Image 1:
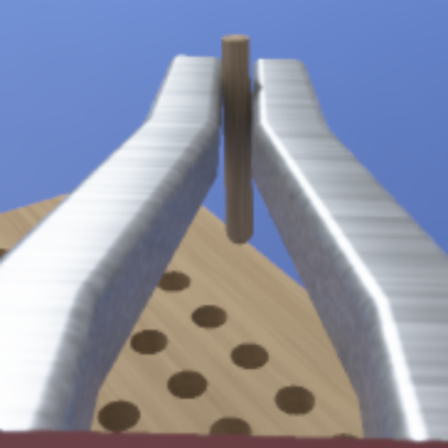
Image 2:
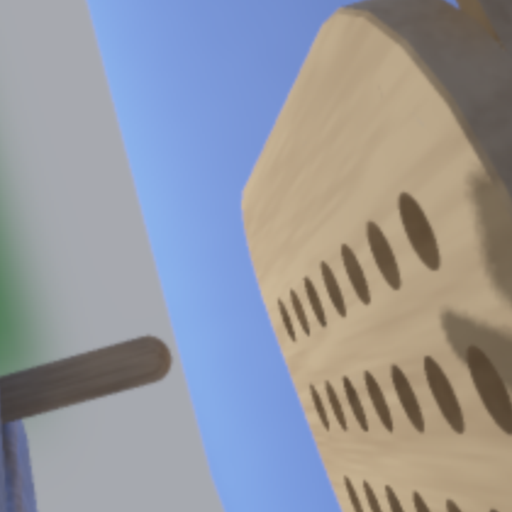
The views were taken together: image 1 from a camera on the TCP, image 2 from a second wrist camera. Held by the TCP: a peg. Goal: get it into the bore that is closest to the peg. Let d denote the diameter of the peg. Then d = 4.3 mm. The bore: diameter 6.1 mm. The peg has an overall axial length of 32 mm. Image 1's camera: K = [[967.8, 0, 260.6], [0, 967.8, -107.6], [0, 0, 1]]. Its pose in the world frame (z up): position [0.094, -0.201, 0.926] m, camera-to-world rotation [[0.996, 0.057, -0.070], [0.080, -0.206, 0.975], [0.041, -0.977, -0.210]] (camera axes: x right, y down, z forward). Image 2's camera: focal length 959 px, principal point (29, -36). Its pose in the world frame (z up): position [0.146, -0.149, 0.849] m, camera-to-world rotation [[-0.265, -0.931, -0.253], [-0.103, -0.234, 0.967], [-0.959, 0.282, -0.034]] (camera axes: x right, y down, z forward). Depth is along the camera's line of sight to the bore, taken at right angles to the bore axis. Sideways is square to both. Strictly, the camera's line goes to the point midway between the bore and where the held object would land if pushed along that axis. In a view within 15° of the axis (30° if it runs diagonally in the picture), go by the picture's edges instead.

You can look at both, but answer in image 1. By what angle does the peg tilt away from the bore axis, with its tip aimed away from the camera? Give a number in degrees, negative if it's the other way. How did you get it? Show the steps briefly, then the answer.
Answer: Tip at (240, 243)
30 mm back along its center line: (235, 48)
If it were straight, that would be at (247, 57)
The difference has a component of 10.8 px farther from the camera
At about 2.52 px/mm, that's 10.8 / 2.52 = 4.3 mm
Its tail end leans asin(4.3 / 30) = 8° that way, so its tip points closer to the camera
Answer: -8
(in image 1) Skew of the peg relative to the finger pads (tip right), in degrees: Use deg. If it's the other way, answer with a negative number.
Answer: +3
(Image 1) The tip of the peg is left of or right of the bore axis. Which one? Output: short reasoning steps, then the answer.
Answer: Tip at (240, 243), bore at (249, 355)
Gap along the axis ≈ 19.6 mm
Pushed straight in, it lands at (235, 355)
Its miss has a component of 14.1 px left
Scale that way ≈ 6.38 px/mm
Offset = 14.1 / 6.38 = 2.2 mm
Answer: left
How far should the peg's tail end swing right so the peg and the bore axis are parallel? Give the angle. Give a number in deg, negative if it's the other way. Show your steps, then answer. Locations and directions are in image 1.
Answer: Tip at (240, 243)
30 mm back along its center line: (235, 48)
If it were straight, that would be at (247, 57)
The difference has a component of 12.8 px left
At about 6.75 px/mm, that's 12.8 / 6.75 = 1.9 mm
Its tail end leans asin(1.9 / 30) = 4° that way, so its tip points right
Answer: +4
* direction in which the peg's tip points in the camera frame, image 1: [0.02, 1.00, 0.07]
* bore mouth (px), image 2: (355, 274)
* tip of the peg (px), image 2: (170, 353)
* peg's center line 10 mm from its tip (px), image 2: (73, 380)
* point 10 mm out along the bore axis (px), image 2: (258, 304)
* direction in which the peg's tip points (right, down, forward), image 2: [0.94, -0.31, -0.12]
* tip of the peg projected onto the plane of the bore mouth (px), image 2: (360, 294)
